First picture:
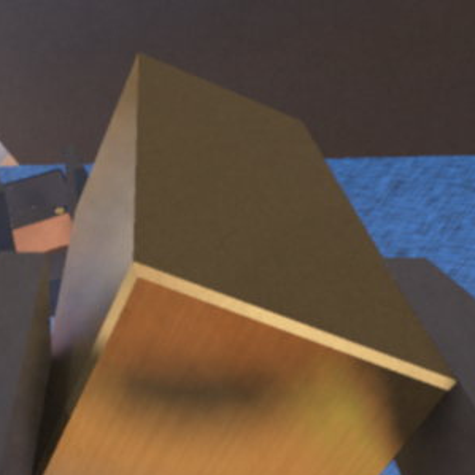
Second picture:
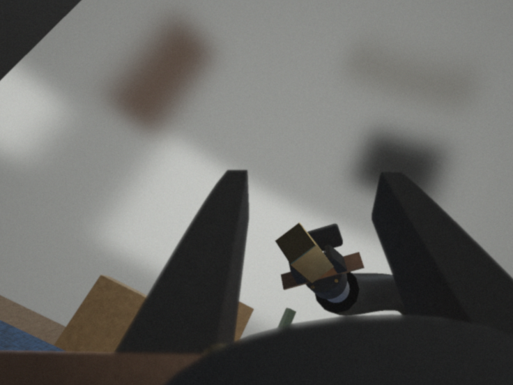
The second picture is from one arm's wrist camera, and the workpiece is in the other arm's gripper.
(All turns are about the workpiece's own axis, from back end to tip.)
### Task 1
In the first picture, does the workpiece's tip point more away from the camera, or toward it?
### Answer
away
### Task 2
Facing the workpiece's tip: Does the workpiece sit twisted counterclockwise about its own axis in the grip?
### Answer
yes
